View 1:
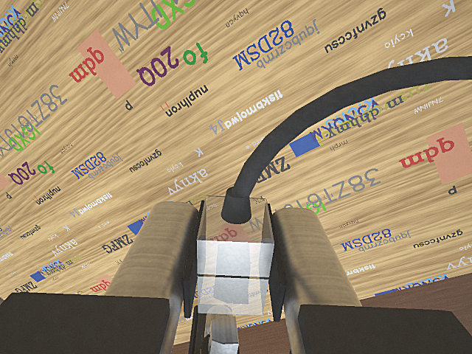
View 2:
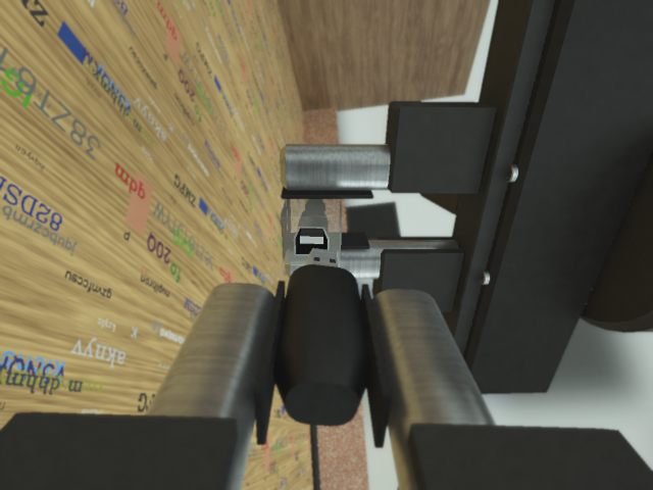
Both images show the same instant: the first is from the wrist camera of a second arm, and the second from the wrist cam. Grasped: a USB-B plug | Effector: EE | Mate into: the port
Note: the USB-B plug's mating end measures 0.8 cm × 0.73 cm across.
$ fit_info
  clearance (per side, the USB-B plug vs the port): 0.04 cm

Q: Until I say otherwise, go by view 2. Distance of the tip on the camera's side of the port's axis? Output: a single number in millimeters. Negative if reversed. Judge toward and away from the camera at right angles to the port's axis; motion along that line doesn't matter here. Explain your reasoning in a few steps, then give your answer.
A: View 2: tip at (322, 262), port at (311, 241)
View 1: tip at (224, 329), port at (231, 287)
Let g be the gap along the axis, d the offset away from view 2's camera, and s the offset to the right in view 2
s ≈ 3.3 mm
In view 2 it looks 4.7 mm out along the axis: 0.47 g + 0.88 d - 0.03 s = 4.7
In view 1 it looks 10.9 mm out along the axis: 0.63 g - 0.08 d + 0.77 s = 10.9
Solving: g = 13.1 mm, d = -1.5 mm
=> 1.5
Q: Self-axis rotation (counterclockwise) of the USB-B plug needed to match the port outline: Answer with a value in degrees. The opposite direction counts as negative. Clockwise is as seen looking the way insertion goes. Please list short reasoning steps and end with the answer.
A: Across its tip, its midline runs from (306, 260) to (339, 264)
Matched to the port, that would run from (306, 262) to (339, 262)
So it's rolled about 7° clockwise
=> 7
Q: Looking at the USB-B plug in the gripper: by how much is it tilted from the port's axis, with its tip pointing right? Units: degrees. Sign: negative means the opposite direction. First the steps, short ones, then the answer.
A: Tip at (322, 262)
30 mm back along its center line: (322, 346)
If it were straight, that would be at (318, 355)
The difference has a component of 3.2 px right
At about 6.01 px/mm, that's 3.2 / 6.01 = 0.5 mm
Its back end leans asin(0.5 / 30) = 1° that way, so its tip points left
=> -1
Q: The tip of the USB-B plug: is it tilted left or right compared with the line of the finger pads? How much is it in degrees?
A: 0°
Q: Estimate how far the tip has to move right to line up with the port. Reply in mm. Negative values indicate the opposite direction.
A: -3.3
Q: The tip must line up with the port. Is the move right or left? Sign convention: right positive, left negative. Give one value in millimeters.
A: -3.3
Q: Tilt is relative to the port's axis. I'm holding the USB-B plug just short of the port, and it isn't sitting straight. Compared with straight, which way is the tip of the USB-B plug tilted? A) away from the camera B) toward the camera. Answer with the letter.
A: A
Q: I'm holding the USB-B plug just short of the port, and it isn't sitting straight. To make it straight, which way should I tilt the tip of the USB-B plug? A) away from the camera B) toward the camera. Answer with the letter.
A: B
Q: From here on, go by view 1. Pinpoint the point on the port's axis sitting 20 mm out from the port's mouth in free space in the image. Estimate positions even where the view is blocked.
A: (228, 332)
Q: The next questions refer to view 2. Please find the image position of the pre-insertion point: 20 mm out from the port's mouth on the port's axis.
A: (306, 282)
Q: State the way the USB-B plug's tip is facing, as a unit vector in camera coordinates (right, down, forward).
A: [-0.01, -0.42, 0.91]
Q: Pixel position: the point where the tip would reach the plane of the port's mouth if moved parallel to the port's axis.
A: (323, 237)
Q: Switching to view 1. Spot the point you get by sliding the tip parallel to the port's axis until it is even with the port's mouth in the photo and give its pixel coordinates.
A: (226, 298)
